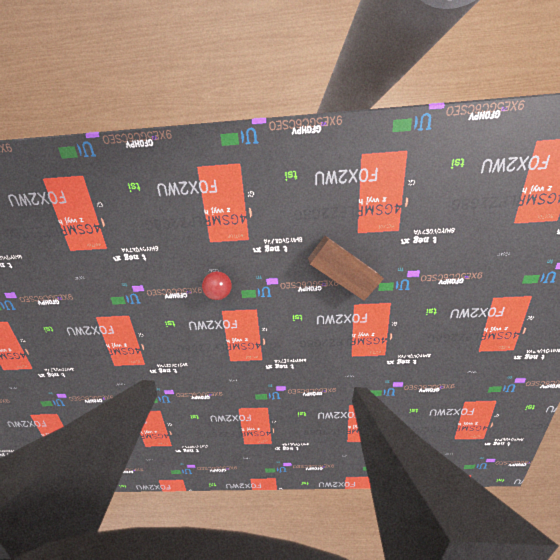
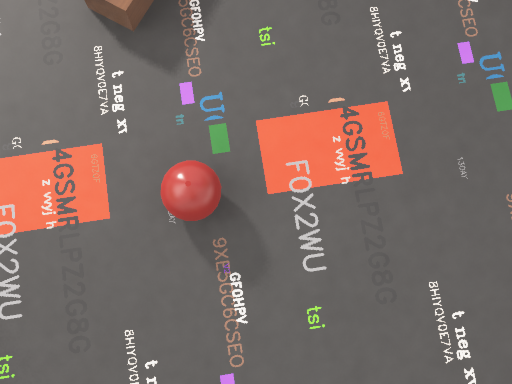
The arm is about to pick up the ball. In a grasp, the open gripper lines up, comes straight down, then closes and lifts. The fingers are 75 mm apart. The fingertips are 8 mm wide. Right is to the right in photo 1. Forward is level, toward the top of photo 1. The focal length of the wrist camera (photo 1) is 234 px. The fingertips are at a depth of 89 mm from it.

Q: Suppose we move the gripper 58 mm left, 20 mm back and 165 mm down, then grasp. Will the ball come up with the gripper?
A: Yes

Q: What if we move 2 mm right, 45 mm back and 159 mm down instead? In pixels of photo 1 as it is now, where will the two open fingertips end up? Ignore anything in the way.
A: [241, 305] and [310, 307]

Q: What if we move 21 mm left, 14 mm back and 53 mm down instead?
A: [171, 338] and [292, 341]

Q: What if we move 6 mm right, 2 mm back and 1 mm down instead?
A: [172, 391] and [367, 397]
